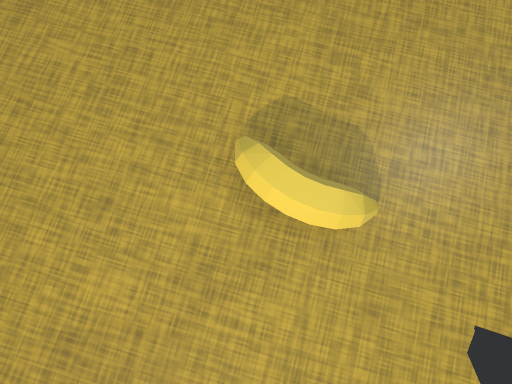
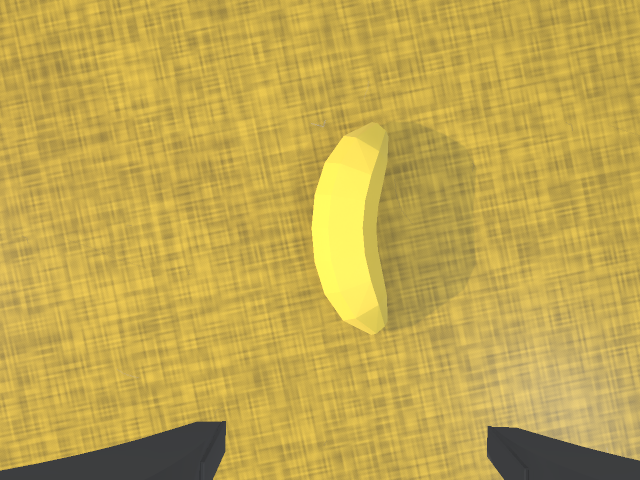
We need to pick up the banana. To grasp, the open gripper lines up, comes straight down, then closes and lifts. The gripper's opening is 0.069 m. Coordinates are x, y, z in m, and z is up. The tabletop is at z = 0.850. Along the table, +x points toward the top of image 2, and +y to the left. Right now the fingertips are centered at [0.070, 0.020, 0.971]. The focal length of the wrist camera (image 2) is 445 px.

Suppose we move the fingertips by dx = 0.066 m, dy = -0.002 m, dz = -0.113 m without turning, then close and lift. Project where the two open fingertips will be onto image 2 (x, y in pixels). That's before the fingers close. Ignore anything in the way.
[277, 211] and [410, 213]

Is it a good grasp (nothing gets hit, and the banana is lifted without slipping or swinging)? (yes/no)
yes
